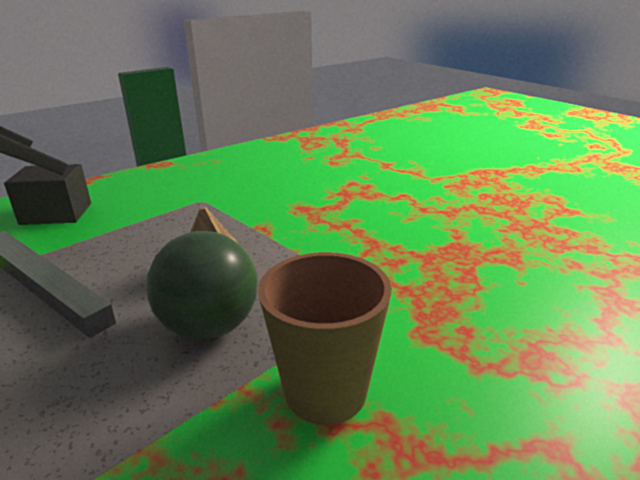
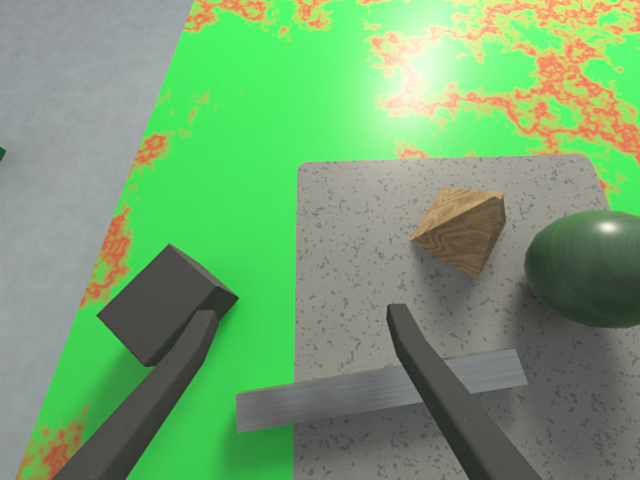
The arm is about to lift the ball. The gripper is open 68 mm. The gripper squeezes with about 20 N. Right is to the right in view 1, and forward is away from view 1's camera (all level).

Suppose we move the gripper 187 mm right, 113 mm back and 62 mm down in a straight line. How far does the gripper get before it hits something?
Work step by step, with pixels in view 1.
Path of the gripper's tip: (45, 156) to (282, 308)
Height above the table: 84 mm to 22 mm
After 107 mm, a finger hits the ball at (172, 245).
Answer: About 107 mm
